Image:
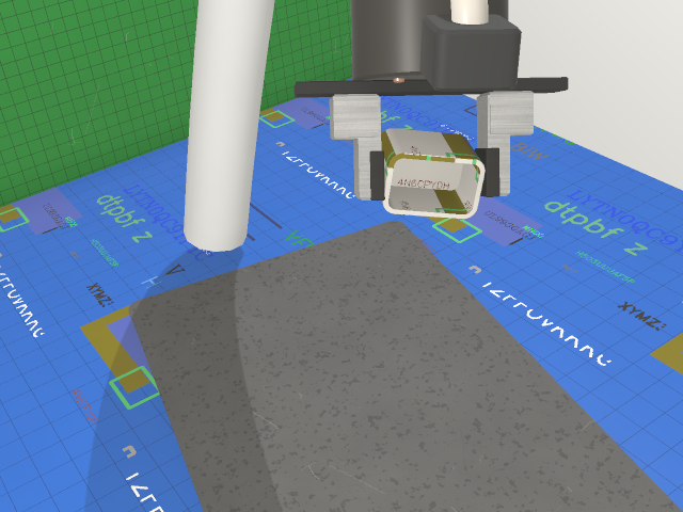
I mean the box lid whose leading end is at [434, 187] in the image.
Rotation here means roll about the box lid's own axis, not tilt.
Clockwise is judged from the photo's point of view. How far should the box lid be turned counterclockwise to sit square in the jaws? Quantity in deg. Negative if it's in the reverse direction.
6

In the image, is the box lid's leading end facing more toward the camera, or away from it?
Toward
